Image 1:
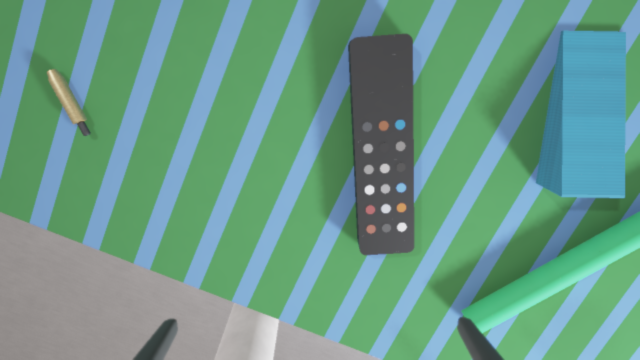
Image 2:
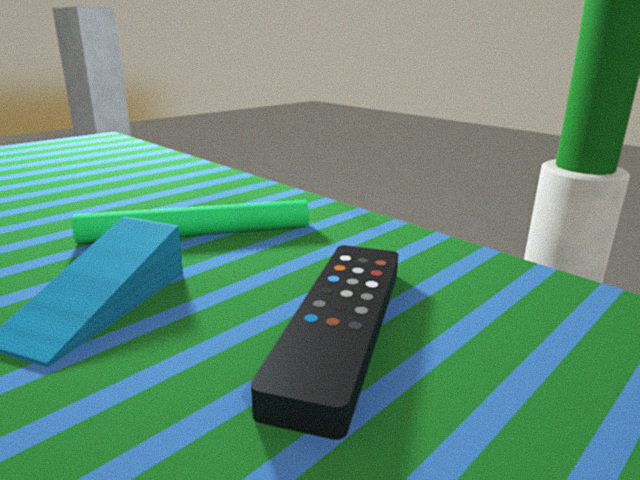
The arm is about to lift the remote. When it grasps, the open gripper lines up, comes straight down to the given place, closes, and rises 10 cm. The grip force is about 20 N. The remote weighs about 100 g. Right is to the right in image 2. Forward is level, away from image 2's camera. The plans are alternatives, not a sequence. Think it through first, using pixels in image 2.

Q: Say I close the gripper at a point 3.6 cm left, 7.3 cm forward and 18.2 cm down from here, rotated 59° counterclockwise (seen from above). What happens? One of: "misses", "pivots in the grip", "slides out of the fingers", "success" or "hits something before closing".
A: Open fingertips: (309, 276) and (408, 242)
Their height above the table: 0.9 cm
Way in: clear.
The fingers overlap it by 0.8 cm from their tips.
They meet a corner or a slope.
That's too steep for friction to hold.
Answer: slides out of the fingers

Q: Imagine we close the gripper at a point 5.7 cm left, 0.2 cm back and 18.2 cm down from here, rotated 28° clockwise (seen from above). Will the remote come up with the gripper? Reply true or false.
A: Open fingertips: (286, 282) and (404, 350)
Their height above the table: 0.9 cm
Way in: clear.
The fingers overlap it by 0.9 cm from their tips.
They meet a corner or a slope.
That's too steep for friction to hold.
Answer: false
